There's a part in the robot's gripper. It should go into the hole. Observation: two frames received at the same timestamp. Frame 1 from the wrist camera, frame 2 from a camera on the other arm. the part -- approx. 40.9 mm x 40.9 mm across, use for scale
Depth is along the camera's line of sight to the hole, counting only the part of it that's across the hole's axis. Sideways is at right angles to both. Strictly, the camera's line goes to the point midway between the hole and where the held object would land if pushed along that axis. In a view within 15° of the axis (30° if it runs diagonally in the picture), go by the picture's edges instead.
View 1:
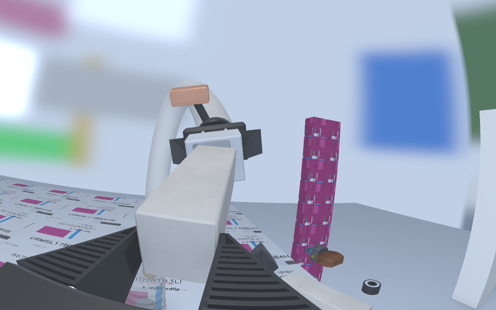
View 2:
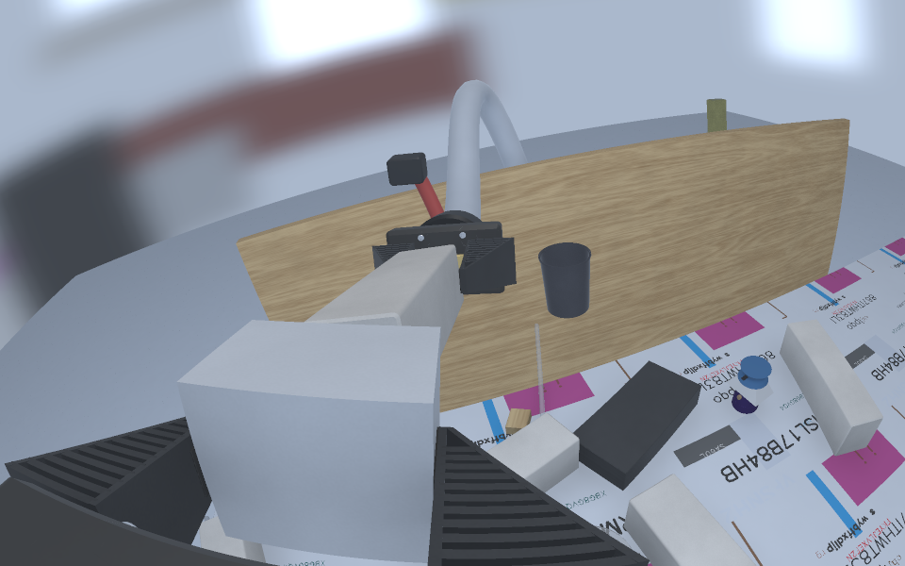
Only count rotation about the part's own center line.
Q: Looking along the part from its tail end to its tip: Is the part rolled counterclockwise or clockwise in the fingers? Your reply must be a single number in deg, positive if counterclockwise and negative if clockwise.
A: -4

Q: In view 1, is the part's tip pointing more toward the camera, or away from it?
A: away
